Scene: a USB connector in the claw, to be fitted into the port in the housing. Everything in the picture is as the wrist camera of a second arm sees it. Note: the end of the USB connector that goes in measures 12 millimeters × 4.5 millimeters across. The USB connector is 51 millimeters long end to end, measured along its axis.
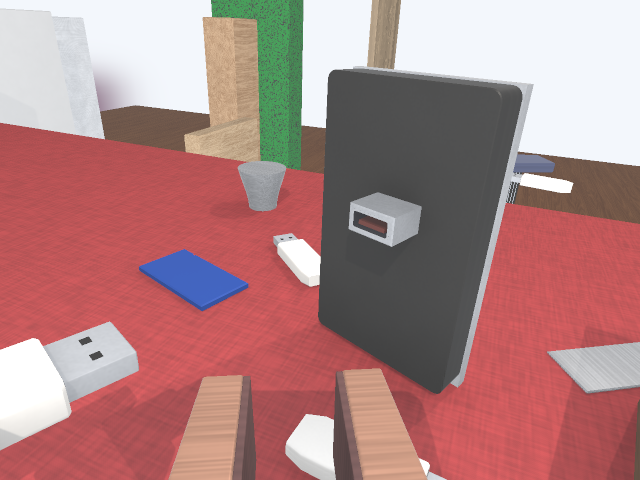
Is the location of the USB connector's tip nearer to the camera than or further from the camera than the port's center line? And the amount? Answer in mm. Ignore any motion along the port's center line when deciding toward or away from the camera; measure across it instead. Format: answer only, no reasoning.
further, 2 mm

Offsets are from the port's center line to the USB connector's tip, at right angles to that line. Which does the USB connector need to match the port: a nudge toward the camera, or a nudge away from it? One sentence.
It needs a nudge toward the camera.

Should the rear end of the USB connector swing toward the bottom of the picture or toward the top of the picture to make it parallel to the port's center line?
down

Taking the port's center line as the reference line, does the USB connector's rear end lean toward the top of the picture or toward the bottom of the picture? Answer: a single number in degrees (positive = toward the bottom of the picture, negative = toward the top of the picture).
-2
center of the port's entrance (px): (369, 224)
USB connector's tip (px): (124, 344)
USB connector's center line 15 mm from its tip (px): (33, 382)
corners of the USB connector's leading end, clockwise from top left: (110, 320), (136, 351), (140, 371), (113, 339)
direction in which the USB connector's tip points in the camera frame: [0.72, -0.26, 0.65]
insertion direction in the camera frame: [0.70, -0.29, 0.66]
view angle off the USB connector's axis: 76°
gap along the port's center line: 74 mm
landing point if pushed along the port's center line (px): (368, 234)
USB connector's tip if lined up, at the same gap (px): (122, 330)
